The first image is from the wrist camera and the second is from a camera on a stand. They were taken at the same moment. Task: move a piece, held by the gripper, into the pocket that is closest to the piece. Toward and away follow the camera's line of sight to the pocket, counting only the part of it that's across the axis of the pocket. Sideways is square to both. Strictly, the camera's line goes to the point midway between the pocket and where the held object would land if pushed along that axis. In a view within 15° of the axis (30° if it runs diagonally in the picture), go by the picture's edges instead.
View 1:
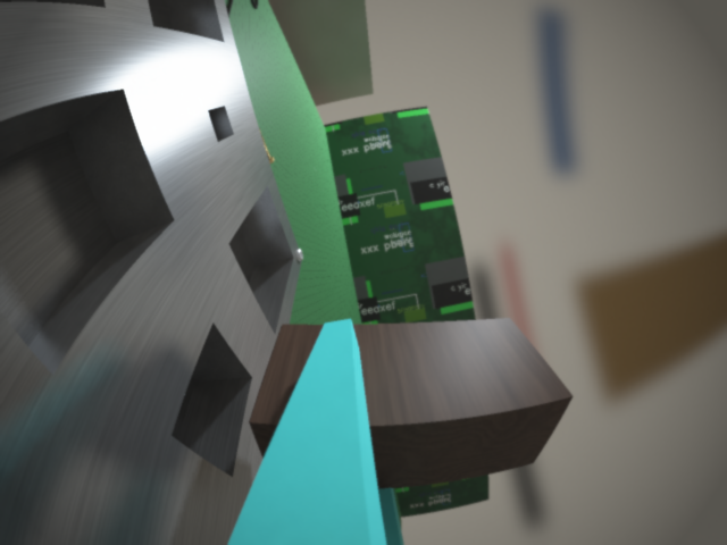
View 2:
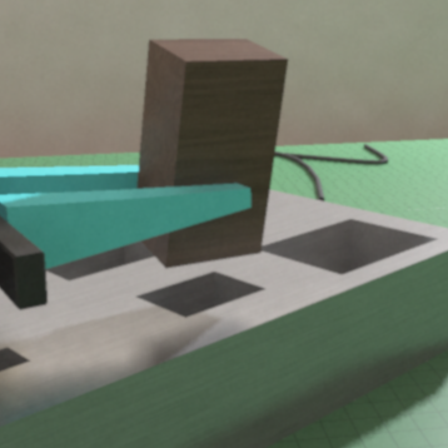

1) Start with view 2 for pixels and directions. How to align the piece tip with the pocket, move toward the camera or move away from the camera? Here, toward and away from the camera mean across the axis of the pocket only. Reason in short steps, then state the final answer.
View 2: tip at (196, 243), pocket at (201, 292)
View 1: tip at (276, 403), pocket at (219, 400)
Let g be the gap along the axis, d the offset away from view 2's camera, and s the offset to the right in view 2
s ≈ -0.9 mm
In view 2 it looks 13.8 mm out along the axis: 0.94 g + 0.35 d = 13.8
In view 1 it looks 1.1 mm across the axis (down is positive): -0.96 d - 0.29 s = 1.1
Solving: g = 15.0 mm, d = -0.9 mm
=> away
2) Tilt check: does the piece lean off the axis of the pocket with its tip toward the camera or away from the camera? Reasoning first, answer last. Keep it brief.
If it were straight, the piece would be seen about 73° from end-on
It's seen about 63° from end-on
Its rear end leans 73 - 63 = 10° toward the camera, so its tip points away from the camera
=> away
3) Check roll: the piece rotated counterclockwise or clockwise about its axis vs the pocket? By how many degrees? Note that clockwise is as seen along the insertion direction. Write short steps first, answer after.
Across its tip, its midline runs from (148, 250) to (241, 236)
Matched to the pocket, that would run from (155, 255) to (234, 231)
So it's rolled about 13° clockwise
=> clockwise, 13°
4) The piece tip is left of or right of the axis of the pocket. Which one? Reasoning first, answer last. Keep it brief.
Tip at (196, 243), pocket at (201, 292)
Gap along the axis ≈ 15.1 mm
Pushed straight in, it lands at (198, 293)
Its miss has a component of 3.2 px left
Scale that way ≈ 3.48 px/mm
Offset = 3.2 / 3.48 = 0.9 mm
=> left
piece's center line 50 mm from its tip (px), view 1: (501, 392)
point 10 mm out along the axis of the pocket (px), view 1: (256, 399)
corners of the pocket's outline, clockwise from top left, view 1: (213, 322), (252, 377), (232, 477), (171, 435)
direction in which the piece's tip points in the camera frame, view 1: [-1.00, 0.01, -0.04]
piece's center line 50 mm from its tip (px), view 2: (215, 73)
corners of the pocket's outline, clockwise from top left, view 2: (134, 296), (214, 271), (266, 288), (185, 317)
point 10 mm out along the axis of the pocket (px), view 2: (200, 259)
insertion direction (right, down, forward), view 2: [0.02, 0.98, 0.18]
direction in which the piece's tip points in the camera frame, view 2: [-0.11, 0.93, 0.34]
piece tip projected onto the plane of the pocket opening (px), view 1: (218, 405)
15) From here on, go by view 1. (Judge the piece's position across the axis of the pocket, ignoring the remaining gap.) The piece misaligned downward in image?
Yes
